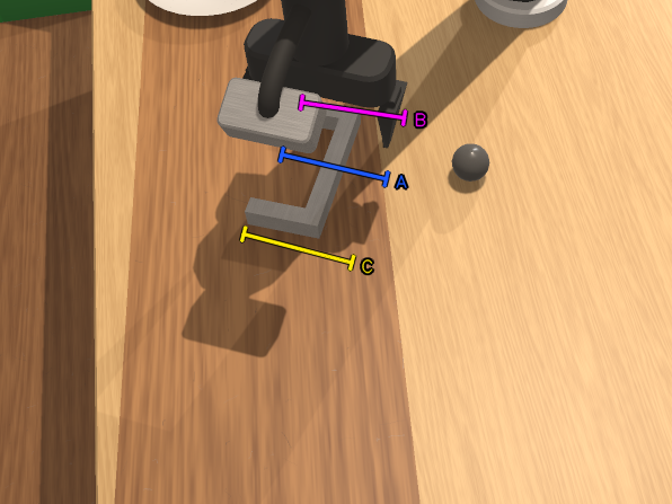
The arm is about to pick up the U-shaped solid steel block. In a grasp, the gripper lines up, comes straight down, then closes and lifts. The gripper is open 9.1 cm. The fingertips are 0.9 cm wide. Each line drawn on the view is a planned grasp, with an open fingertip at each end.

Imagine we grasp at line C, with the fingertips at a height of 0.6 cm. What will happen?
The fingers miss it, and close on air.
